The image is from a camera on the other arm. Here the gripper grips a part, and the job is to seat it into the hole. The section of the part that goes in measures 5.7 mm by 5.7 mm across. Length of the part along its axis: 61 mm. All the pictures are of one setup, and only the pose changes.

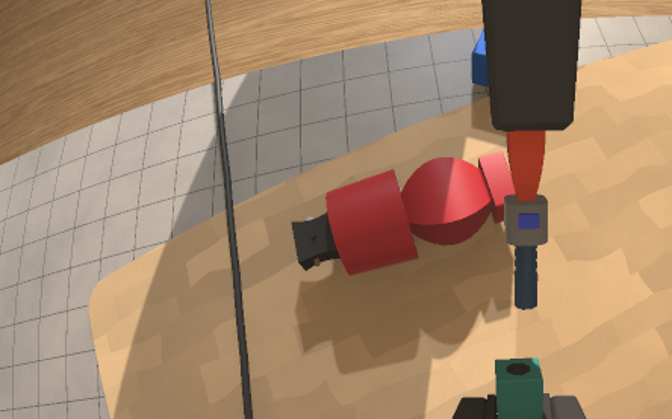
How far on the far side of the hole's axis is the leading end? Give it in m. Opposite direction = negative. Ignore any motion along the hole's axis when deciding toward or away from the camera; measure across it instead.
+0.003
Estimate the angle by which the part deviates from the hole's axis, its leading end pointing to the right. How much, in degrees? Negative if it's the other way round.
0
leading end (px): (525, 305)

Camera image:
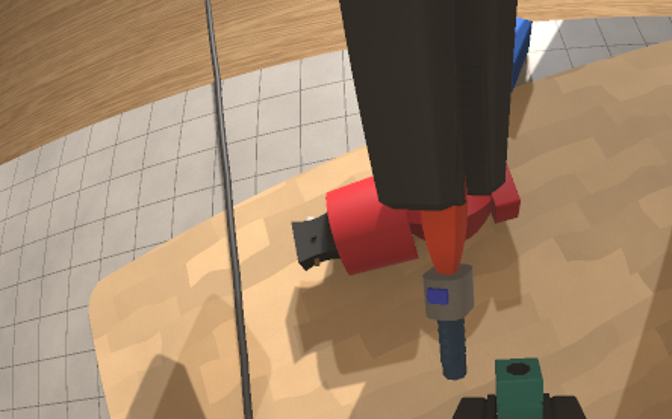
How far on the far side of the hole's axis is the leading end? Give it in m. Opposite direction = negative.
-0.005
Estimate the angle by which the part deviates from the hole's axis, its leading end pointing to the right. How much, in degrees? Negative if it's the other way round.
0
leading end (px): (455, 374)

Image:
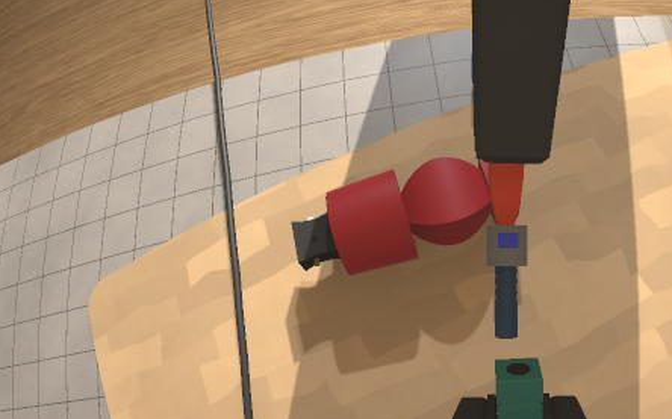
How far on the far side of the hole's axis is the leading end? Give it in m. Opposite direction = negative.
-0.003
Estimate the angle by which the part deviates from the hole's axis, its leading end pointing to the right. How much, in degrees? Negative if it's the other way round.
-1
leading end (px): (506, 336)

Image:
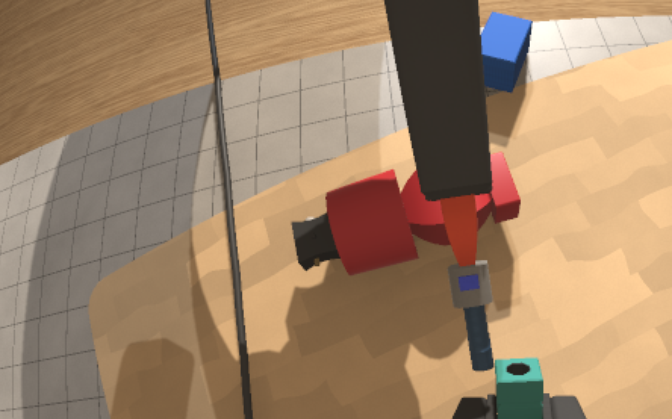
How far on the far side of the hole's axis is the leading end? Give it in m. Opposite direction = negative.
0.000
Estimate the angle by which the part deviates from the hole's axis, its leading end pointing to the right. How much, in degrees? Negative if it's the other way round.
+6
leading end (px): (483, 367)

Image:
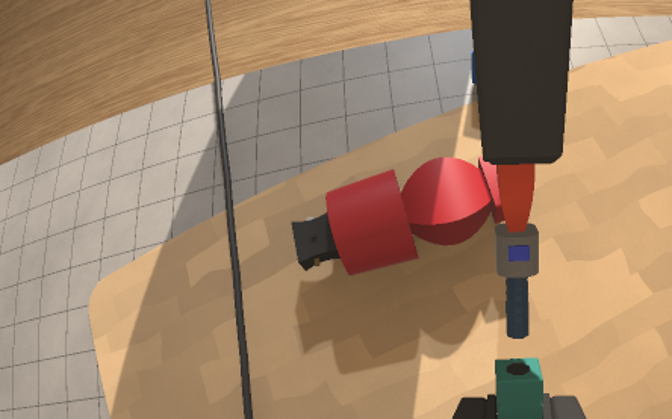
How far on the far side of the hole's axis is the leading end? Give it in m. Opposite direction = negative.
0.000
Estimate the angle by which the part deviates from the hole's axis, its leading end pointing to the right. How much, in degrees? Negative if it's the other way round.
0
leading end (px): (517, 334)

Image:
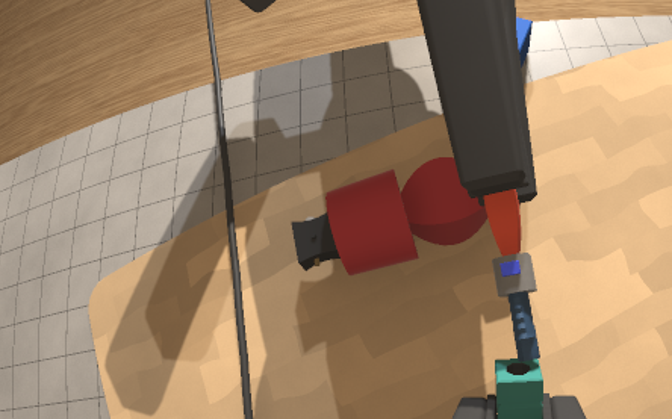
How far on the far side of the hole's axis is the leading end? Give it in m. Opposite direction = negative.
+0.002
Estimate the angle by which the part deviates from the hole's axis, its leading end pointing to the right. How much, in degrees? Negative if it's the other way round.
+9
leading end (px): (529, 359)

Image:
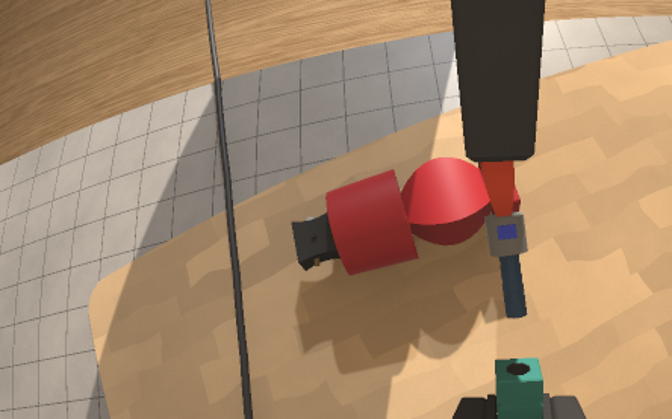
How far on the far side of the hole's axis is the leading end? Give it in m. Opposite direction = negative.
+0.010
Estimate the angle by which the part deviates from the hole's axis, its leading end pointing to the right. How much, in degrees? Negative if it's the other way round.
+6
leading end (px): (516, 315)

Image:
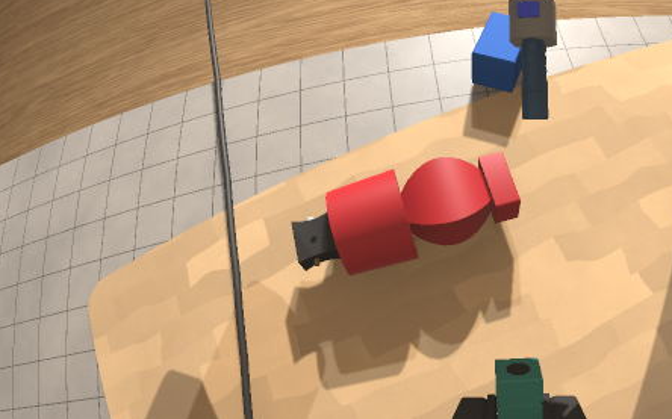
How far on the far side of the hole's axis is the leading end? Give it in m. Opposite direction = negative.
+0.001
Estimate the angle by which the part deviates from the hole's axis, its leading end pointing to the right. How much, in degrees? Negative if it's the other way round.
0
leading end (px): (535, 119)
